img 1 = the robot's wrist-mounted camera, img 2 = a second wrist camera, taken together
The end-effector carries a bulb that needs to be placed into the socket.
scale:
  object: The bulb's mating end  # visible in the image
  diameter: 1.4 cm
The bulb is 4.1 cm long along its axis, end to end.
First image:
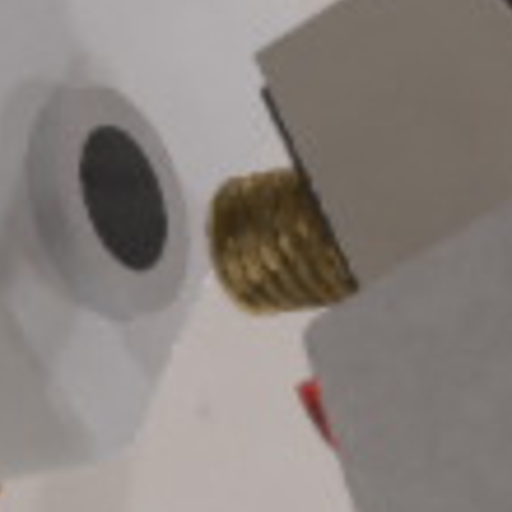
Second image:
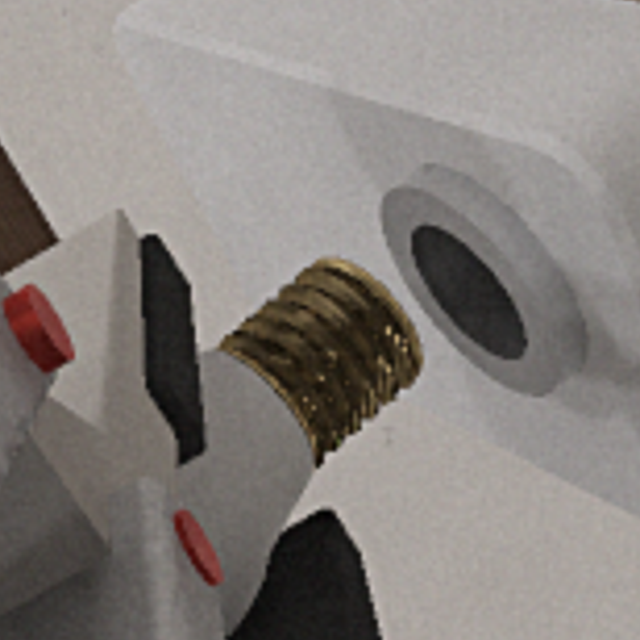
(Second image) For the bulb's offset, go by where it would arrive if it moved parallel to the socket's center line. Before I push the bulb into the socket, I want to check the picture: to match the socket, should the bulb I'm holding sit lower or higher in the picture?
lower
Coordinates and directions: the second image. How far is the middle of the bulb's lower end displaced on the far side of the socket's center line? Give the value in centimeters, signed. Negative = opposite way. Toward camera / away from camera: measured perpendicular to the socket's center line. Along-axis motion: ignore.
-0.7
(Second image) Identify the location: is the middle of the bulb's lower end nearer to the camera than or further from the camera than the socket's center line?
nearer
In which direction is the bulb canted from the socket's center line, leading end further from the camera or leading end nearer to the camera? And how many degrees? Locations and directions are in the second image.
6° further
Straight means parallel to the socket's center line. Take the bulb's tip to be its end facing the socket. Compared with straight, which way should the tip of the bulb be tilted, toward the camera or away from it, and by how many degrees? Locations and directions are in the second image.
Toward the camera, 6°
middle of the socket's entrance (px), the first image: [124, 197]
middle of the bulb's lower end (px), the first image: [243, 246]
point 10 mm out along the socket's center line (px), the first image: [207, 173]
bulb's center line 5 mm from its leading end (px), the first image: [287, 239]
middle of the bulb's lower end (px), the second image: [368, 316]
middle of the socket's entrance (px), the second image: [467, 293]
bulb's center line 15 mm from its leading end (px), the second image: [247, 423]
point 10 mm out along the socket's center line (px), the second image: [387, 358]
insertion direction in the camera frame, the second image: [0.76, -0.60, 0.24]
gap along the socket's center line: 1.1 cm
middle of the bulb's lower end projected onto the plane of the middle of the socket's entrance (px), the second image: [463, 241]
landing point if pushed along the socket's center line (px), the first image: [148, 271]
